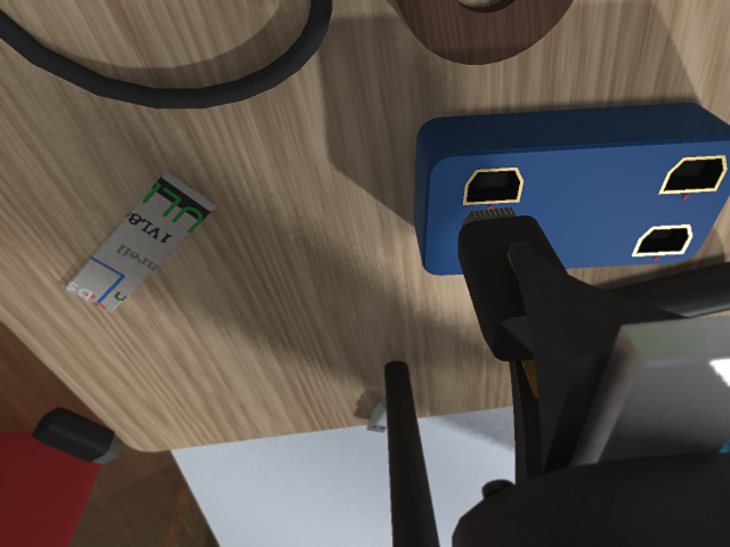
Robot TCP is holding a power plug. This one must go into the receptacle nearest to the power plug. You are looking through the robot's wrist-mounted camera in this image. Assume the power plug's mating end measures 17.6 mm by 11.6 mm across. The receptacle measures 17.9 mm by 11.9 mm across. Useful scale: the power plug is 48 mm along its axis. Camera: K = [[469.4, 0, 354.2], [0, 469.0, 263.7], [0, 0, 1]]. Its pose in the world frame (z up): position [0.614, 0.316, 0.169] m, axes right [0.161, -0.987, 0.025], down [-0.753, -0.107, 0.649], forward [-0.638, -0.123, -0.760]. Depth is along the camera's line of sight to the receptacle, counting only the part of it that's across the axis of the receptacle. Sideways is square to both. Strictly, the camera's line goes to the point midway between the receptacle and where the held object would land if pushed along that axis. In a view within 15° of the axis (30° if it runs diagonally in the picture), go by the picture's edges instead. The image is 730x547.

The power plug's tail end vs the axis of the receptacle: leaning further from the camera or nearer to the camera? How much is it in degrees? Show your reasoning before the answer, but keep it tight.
If it were straight, the power plug would be seen about 39° from end-on
It's seen about 37° from end-on
Its tail end leans 39 - 37 = 2° nearer to the camera, so its tip points further from the camera
So: 2° nearer
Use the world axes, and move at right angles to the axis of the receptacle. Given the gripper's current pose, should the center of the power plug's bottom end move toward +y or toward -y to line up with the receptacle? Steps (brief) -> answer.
Move to the right ≈ 6.1 mm, along [0.63, -0.78, 0.00]
Move further from the camera ≈ 1.5 mm, along [-0.78, -0.63, 0.00]
y: 6.1 × -0.78 + 1.5 × -0.63 = -5.7 mm
So: -y
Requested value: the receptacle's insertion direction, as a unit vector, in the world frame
[0.00, 0.00, -1.00]
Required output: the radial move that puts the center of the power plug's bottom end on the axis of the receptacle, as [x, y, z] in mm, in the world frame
[2.7, -5.7, 0.0]
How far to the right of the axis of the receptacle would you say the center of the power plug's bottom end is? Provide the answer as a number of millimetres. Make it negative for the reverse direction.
-6.1
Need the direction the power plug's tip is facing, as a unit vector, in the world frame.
[-0.04, -0.01, -1.00]
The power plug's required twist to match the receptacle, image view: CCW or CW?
CW
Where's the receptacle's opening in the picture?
(493, 186)
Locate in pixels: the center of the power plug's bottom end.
(489, 224)
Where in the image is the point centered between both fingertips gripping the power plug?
(511, 279)
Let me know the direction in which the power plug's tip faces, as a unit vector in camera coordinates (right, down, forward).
[-0.02, -0.62, 0.78]
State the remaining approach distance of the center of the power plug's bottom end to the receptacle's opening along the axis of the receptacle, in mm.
20.0 mm
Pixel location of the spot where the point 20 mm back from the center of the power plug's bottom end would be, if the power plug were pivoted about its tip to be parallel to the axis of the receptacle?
(506, 265)
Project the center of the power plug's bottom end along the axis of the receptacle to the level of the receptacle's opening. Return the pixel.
(475, 191)
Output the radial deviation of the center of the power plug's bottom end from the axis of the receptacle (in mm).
6.3
